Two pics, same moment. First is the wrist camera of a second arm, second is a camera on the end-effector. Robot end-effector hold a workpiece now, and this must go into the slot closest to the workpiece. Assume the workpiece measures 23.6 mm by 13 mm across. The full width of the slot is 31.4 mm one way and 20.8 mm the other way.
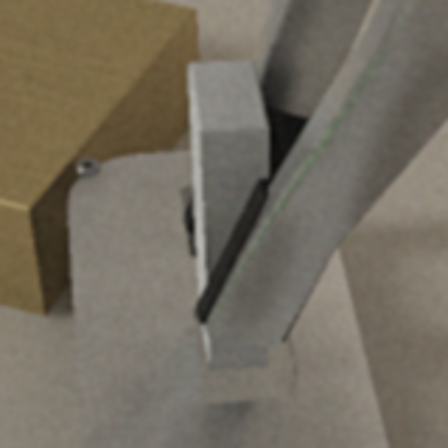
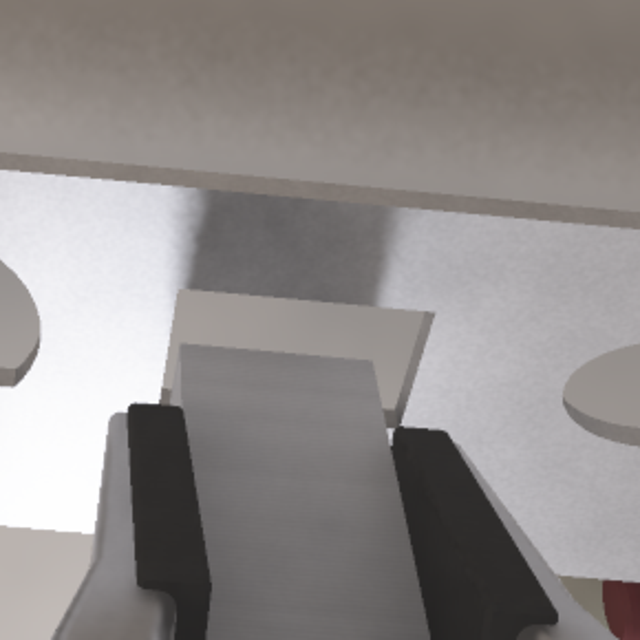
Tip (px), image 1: (233, 334)
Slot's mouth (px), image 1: (245, 350)
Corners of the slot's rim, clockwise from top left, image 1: (192, 308), (283, 300), (302, 395), (205, 404)
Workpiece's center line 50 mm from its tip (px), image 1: (228, 144)
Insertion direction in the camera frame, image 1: [-0.04, 0.69, 0.72]
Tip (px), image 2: (267, 386)
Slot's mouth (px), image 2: (292, 361)
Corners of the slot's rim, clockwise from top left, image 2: (177, 288), (435, 312), (399, 429), (158, 407)
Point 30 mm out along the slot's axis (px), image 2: (320, 578)
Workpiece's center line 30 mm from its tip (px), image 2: (291, 608)
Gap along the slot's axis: 2.3 mm
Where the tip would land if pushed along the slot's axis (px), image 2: (266, 372)
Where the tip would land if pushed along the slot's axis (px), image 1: (233, 342)

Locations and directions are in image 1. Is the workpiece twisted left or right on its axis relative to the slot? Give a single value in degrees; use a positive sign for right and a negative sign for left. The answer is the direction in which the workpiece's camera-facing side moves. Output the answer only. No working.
0

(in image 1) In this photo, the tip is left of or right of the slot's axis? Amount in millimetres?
Left, 2.5 mm

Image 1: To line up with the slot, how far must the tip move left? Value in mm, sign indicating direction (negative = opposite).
-2.5

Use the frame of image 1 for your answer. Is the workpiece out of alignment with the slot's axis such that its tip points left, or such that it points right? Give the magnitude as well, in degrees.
0 degrees

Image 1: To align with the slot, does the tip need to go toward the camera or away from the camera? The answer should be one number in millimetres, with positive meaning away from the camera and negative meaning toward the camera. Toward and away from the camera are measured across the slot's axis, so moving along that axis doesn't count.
-2.8

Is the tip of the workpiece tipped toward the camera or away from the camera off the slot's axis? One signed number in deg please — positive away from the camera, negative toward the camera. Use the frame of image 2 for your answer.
0
